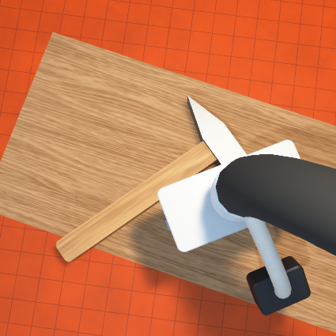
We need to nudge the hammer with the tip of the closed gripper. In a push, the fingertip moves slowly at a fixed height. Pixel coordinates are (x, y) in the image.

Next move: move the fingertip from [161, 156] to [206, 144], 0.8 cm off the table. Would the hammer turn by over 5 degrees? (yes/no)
no
